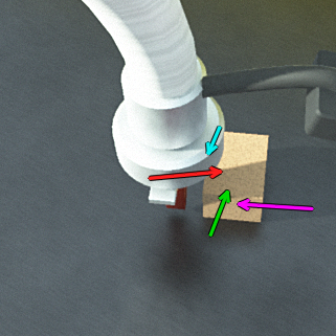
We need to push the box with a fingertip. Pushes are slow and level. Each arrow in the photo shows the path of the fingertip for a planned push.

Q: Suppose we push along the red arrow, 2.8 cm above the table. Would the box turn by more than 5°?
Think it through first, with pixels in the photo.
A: The push goes from (150, 178) to (219, 171).
In the photo, it goes mostly right.
The center of mass is at (235, 176). Projected to the push's height, it's at (236, 169).
The push's line passes through the center of mass.
Pushing right, through the center of mass, slides it with almost no turn.
Answer: No.
